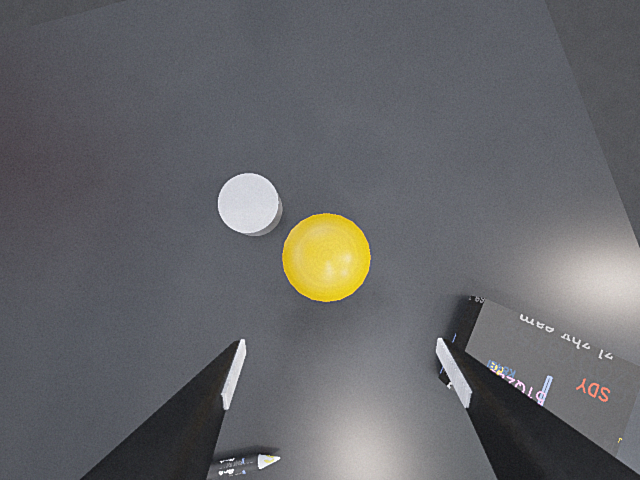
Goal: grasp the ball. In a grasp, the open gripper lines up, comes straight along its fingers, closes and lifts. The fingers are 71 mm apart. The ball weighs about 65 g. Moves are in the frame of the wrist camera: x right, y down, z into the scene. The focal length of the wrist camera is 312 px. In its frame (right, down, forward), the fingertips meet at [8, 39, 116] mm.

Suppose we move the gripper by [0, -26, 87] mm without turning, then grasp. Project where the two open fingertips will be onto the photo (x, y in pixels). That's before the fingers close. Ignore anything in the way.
[277, 261] and [386, 260]

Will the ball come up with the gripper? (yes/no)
yes

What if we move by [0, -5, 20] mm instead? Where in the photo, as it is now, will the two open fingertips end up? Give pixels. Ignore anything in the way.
[256, 319] and [419, 318]

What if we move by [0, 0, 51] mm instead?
[268, 313] and [401, 312]

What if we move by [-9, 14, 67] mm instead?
[257, 331] and [378, 330]

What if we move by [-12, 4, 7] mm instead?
[219, 349] and [398, 348]

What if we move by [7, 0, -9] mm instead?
[260, 355] and [468, 354]

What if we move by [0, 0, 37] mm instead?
[263, 320] and [408, 319]

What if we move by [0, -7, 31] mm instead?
[261, 308] and [412, 307]

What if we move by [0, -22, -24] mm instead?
[226, 299] and [466, 297]
